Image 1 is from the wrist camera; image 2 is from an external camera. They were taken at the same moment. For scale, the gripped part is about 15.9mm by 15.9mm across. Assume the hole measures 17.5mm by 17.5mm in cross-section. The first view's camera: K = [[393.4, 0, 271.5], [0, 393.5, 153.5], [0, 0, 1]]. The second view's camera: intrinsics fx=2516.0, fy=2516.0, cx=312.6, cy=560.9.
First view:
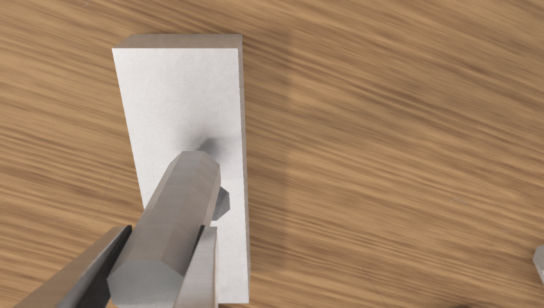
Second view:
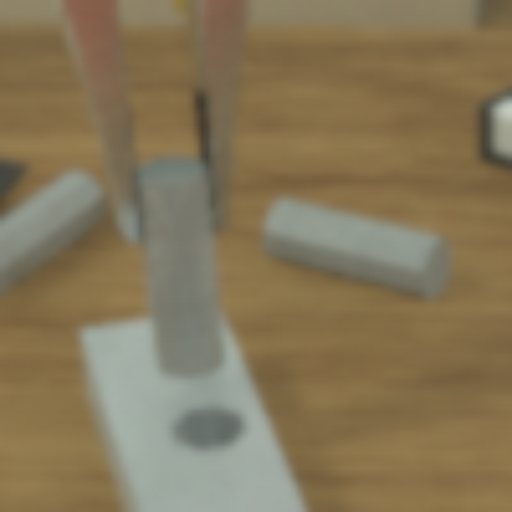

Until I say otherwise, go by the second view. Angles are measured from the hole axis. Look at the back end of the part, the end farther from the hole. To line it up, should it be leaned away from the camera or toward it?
Toward it

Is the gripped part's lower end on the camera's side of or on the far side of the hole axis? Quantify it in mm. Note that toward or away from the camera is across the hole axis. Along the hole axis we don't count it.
Far side, 16.4 mm

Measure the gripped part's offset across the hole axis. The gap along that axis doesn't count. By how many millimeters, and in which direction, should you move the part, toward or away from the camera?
16.4 mm toward the camera

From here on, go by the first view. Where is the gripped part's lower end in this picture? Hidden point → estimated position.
[195, 173]

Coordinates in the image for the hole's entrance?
[204, 201]

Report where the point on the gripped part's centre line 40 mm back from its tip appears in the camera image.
[161, 259]

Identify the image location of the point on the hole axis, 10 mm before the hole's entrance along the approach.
[200, 219]

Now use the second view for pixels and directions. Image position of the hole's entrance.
[208, 428]

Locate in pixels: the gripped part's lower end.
[191, 362]

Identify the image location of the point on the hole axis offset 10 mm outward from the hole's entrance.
[206, 392]

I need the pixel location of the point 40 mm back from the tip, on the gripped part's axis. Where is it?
[174, 209]

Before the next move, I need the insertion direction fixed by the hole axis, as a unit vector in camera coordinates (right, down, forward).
[0.04, 0.81, 0.59]

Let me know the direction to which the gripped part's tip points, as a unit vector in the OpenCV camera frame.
[0.07, 0.84, 0.53]

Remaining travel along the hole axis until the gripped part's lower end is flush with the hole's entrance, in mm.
8.3 mm

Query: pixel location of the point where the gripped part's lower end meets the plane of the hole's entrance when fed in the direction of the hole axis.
[193, 392]

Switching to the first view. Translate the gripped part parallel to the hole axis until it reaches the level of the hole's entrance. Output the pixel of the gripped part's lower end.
[199, 160]

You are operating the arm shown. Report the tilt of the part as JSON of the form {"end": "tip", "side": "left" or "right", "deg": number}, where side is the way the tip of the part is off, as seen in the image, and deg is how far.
{"end": "tip", "side": "right", "deg": 2}

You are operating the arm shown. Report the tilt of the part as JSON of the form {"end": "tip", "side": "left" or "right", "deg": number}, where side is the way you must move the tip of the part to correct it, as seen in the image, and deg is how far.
{"end": "tip", "side": "left", "deg": 2}
